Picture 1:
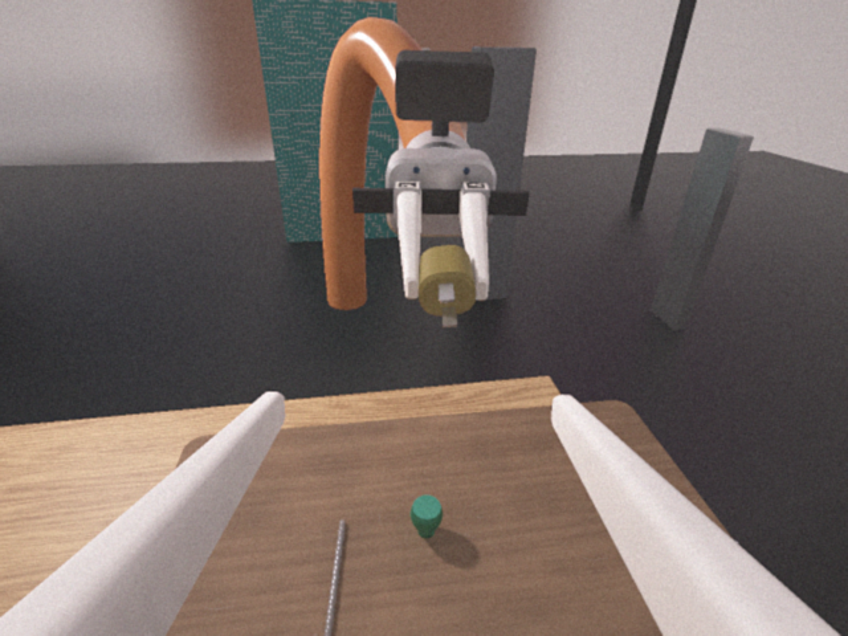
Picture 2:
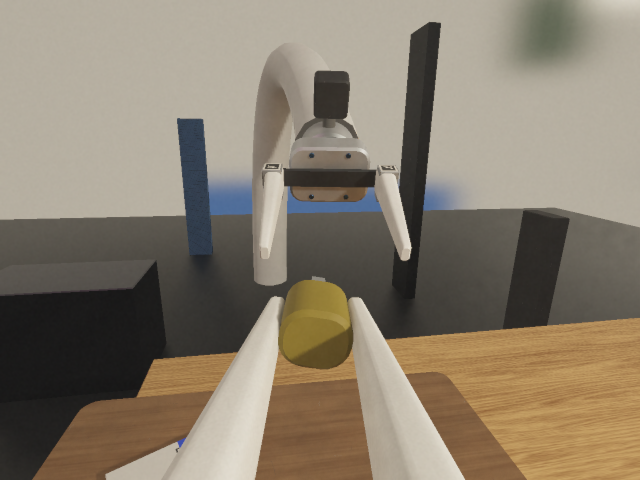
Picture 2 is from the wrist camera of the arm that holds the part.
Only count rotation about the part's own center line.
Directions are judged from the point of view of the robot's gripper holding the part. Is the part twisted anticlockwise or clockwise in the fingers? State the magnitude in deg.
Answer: 9° clockwise
